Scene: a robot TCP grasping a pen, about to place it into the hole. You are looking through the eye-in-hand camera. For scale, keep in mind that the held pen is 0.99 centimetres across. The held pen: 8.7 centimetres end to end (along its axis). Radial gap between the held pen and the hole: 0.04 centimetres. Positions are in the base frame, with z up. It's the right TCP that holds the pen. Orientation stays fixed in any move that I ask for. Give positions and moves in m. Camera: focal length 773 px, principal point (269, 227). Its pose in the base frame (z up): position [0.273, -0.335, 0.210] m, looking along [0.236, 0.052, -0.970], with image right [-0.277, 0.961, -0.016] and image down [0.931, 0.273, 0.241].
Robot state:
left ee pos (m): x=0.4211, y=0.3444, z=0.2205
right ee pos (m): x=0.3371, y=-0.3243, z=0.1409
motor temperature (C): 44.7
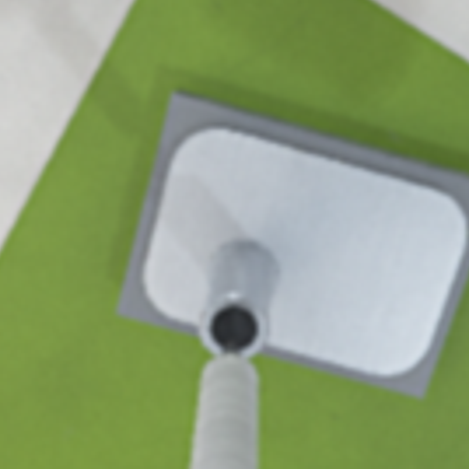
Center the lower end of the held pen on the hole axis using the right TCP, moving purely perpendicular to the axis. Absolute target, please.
x=0.3371, y=-0.3243, z=0.1409
